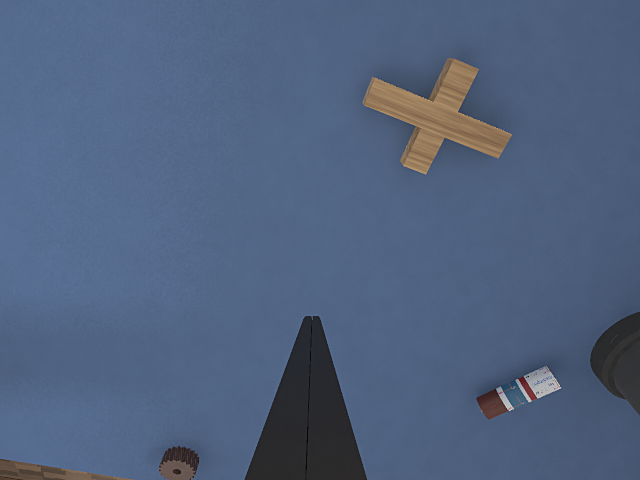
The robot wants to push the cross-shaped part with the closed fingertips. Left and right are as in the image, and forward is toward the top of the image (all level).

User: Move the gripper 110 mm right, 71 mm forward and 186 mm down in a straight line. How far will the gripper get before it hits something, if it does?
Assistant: All the way
